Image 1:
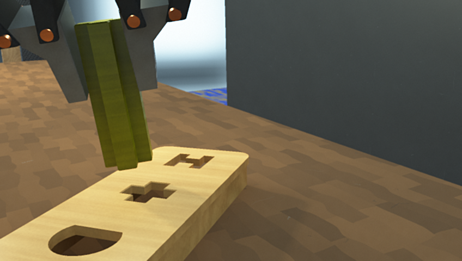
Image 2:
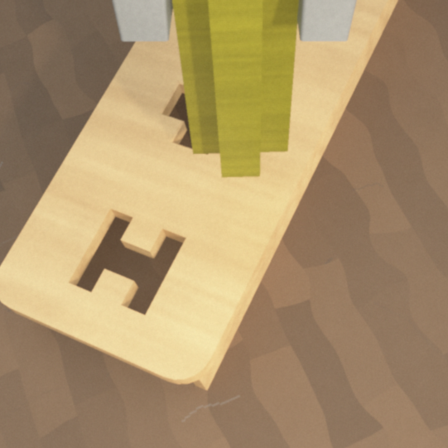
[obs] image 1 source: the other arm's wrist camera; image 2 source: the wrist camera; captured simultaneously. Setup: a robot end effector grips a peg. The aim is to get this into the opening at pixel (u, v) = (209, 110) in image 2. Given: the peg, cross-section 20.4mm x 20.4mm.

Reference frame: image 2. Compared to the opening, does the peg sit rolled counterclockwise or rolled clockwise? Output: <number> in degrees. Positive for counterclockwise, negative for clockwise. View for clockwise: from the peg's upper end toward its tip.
+27
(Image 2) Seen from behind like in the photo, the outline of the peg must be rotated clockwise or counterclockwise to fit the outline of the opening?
clockwise
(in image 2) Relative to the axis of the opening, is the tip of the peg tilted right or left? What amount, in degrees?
left, 6°
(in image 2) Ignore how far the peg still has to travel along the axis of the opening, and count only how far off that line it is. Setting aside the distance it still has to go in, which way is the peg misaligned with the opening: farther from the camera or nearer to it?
Nearer
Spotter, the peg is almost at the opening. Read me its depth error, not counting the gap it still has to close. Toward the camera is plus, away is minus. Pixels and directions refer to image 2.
+16.1 mm
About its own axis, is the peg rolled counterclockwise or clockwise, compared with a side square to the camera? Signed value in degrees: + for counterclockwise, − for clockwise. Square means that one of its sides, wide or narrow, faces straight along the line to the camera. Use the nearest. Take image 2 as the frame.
0
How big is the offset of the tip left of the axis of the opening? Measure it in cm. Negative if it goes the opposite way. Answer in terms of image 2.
-0.53
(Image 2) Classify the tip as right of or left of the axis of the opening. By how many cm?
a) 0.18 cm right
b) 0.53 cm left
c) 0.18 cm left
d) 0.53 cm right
d
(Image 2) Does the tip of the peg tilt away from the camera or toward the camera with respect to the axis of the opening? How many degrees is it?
toward, 1°
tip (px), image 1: [130, 161]
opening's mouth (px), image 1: [148, 191]
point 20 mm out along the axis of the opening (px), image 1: [144, 146]
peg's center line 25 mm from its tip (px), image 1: [119, 108]
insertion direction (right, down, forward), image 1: [0.02, 0.97, 0.25]
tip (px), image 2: [240, 138]
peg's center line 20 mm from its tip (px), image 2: [238, 74]
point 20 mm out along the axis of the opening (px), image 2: [194, 52]
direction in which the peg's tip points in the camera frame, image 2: [0.03, 0.38, 0.93]
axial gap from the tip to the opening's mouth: 0.89 cm
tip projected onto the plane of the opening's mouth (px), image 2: [244, 161]
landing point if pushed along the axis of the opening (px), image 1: [131, 180]
